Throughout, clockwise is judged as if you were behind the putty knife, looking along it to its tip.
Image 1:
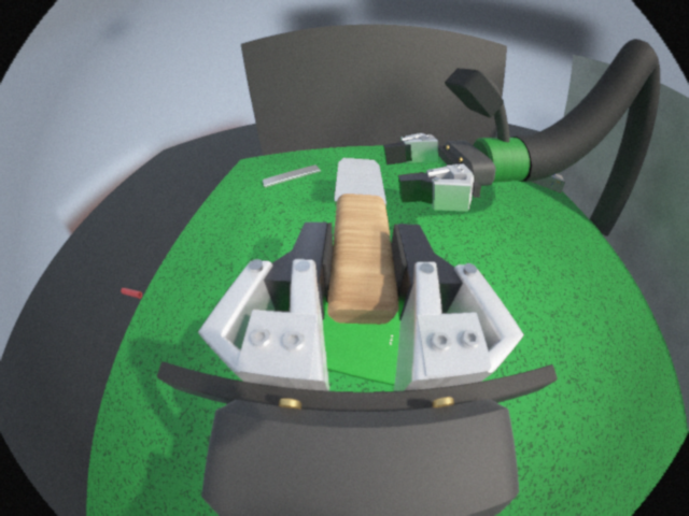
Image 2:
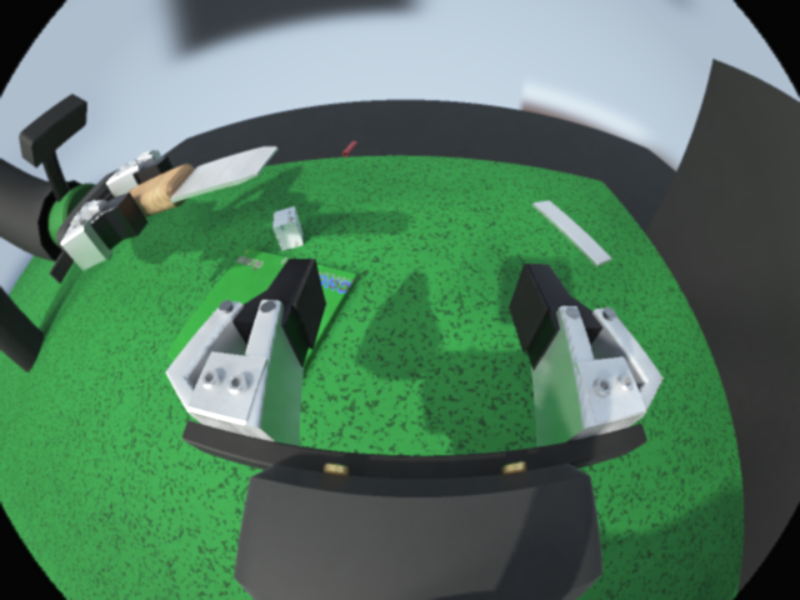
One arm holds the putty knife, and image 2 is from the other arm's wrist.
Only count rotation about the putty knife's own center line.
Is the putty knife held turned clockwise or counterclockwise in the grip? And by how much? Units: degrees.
2.9° clockwise
